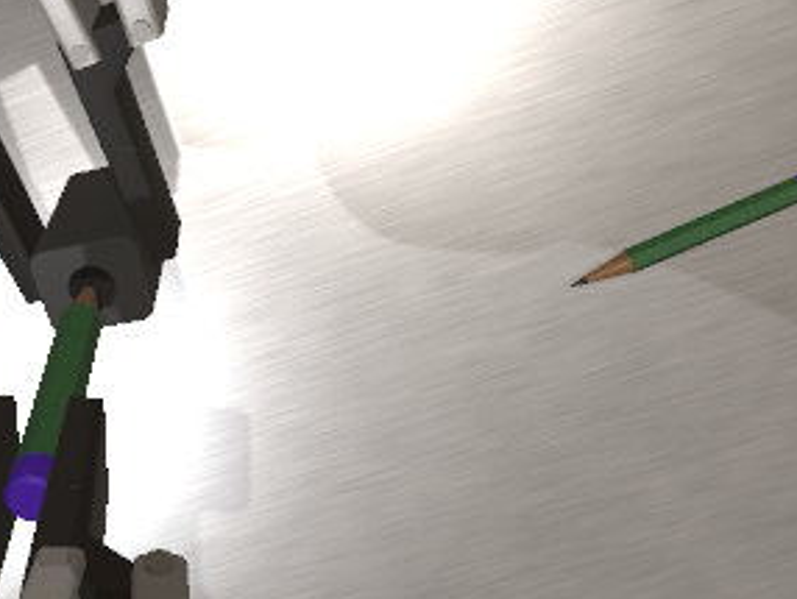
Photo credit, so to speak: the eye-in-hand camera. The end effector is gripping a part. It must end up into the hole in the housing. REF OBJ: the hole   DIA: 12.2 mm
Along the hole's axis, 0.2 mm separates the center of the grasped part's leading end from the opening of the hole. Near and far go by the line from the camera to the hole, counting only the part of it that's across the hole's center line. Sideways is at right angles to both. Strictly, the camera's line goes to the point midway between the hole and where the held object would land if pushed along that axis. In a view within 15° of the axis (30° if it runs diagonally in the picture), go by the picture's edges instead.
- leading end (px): (91, 283)
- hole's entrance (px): (91, 288)
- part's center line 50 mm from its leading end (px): (66, 375)
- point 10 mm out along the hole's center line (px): (86, 305)
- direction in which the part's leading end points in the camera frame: [0.00, -0.55, 0.84]
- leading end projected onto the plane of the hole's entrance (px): (91, 283)
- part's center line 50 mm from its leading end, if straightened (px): (59, 379)
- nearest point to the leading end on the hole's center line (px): (91, 288)
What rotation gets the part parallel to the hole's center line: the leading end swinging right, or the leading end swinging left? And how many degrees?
right, 1°
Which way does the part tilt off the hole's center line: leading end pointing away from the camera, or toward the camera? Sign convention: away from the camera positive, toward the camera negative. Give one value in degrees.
2
